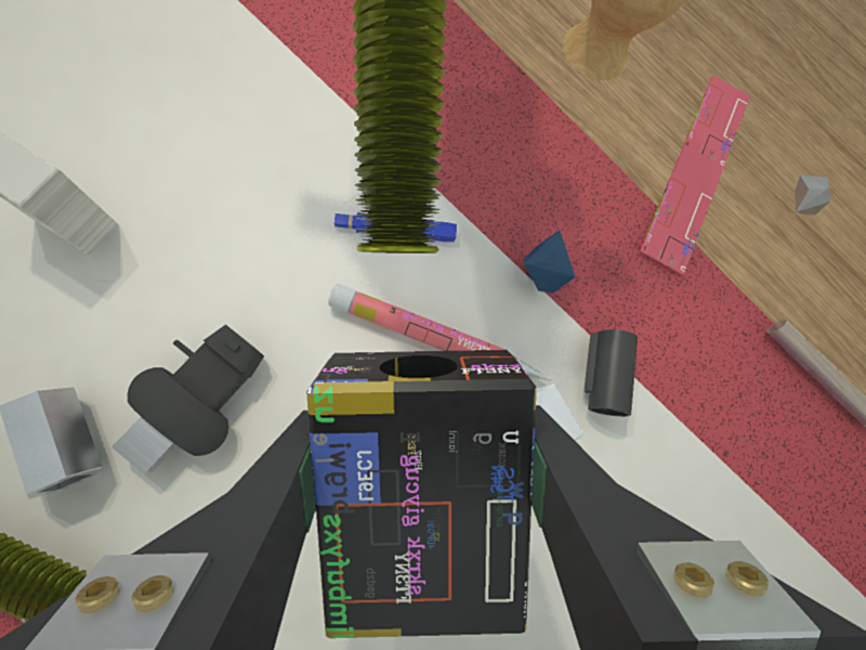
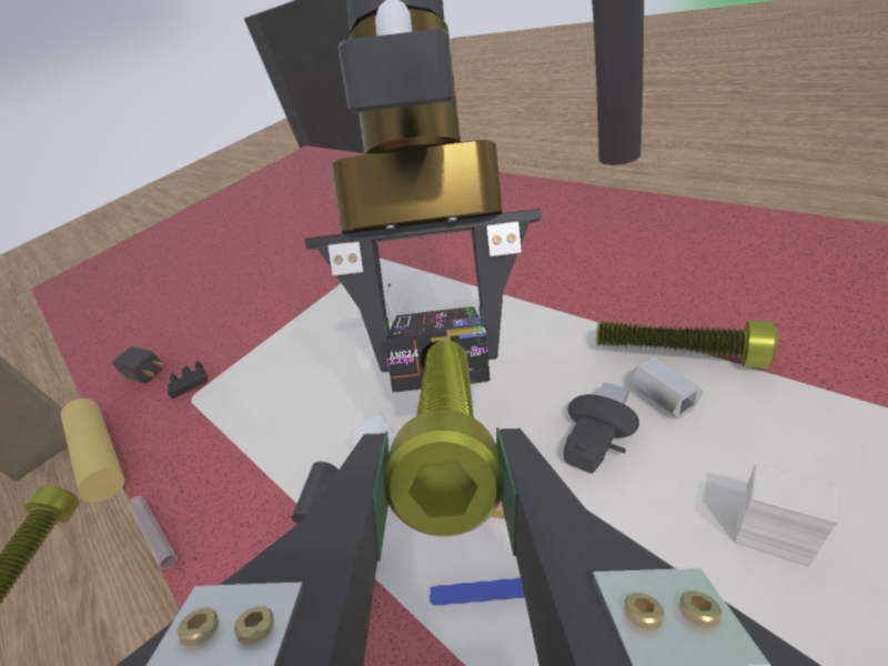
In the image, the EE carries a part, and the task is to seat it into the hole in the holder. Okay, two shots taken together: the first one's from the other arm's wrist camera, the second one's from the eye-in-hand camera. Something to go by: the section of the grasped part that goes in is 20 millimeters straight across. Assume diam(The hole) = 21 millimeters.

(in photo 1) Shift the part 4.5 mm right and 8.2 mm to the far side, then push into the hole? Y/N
No. Tilt the part's rear end 2 degrees left, pivoting on its tip. Then make that move, and slide it straight in.
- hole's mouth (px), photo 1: (418, 365)
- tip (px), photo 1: (397, 252)
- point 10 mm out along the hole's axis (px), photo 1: (417, 329)
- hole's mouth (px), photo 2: (439, 359)
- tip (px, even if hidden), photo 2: (446, 359)
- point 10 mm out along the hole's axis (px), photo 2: (439, 364)
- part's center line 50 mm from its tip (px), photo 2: (445, 400)
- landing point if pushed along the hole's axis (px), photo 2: (445, 343)
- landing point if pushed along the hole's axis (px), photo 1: (401, 376)
